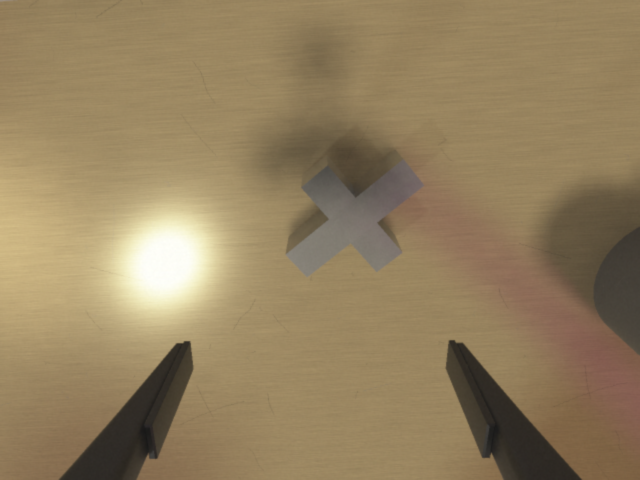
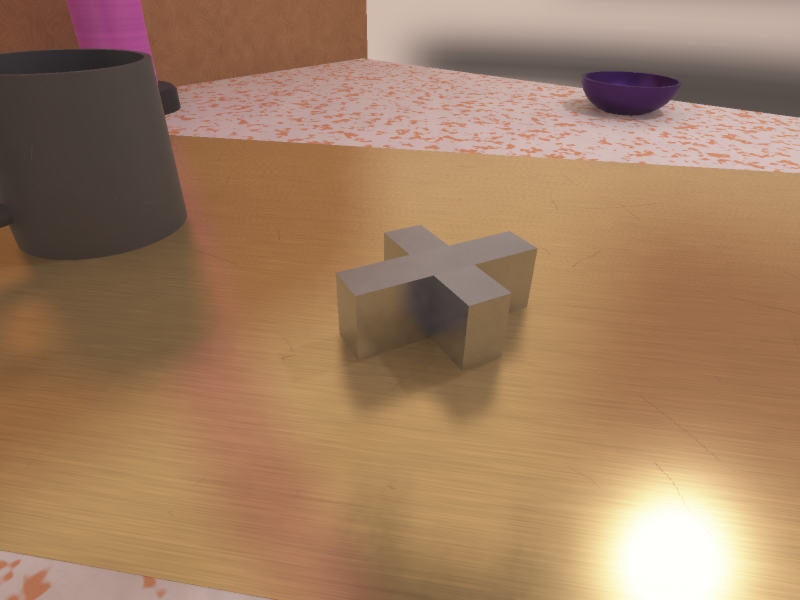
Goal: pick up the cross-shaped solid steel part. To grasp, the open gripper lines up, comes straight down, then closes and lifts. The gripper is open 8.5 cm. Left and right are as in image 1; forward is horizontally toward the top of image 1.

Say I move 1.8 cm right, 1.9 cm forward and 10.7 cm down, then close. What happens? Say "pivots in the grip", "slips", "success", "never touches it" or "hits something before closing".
success

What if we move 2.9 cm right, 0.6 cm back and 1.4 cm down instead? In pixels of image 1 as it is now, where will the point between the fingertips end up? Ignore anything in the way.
[397, 345]

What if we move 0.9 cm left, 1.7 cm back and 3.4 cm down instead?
[297, 340]

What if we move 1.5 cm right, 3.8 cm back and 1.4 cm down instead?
[357, 416]

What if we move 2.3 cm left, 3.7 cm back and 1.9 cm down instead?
[261, 405]
